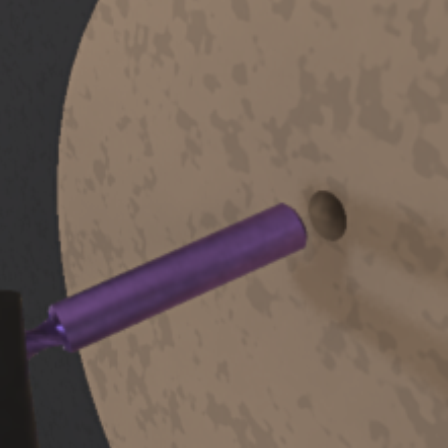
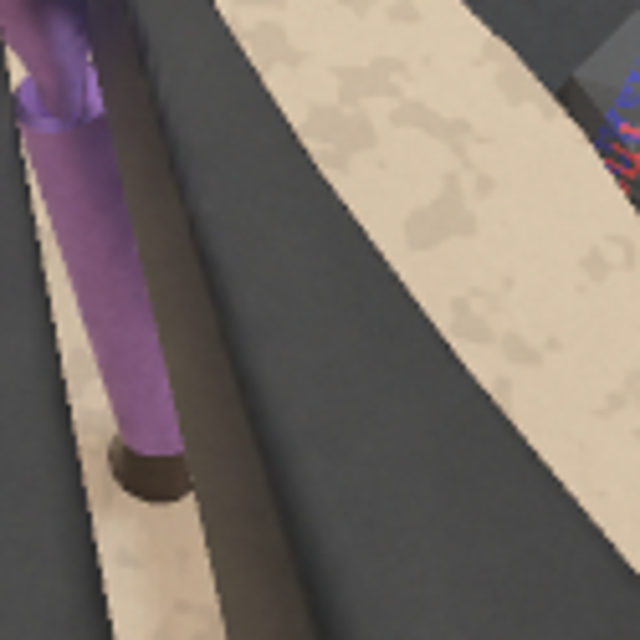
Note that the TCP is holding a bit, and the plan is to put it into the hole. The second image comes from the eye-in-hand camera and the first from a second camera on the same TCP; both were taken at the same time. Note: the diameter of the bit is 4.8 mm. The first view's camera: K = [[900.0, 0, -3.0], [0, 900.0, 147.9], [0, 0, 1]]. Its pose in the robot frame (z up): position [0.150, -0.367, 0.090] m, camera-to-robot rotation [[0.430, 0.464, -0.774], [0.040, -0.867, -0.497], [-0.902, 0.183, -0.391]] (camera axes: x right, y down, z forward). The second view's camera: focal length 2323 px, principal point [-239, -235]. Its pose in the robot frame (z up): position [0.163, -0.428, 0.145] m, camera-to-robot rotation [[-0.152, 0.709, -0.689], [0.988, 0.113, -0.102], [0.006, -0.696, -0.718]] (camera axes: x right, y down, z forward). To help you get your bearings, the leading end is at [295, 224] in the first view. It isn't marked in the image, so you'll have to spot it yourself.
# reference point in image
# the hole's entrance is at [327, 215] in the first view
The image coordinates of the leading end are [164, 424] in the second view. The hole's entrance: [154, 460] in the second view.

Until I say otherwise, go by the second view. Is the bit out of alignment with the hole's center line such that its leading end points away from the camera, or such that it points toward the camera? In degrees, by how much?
Toward, 4°

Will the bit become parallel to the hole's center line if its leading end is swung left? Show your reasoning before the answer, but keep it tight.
Leading end at [164, 424]
30 mm back along its center line: [36, 14]
If it were straight, that would be at [252, 88]
The difference has a component of 231.0 px left
At about 22.58 px/mm, that's 231.0 / 22.58 = 10.2 mm
Its tail end leans asin(10.2 / 30) = 20° that way, so its leading end points right
Final answer: Yes
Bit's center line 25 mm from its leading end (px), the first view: [59, 329]
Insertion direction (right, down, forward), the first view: [0.90, -0.18, 0.39]
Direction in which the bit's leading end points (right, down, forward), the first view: [0.92, -0.39, 0.10]
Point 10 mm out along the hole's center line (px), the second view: [179, 367]
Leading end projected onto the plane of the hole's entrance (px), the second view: [154, 460]
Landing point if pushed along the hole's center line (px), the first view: [326, 215]
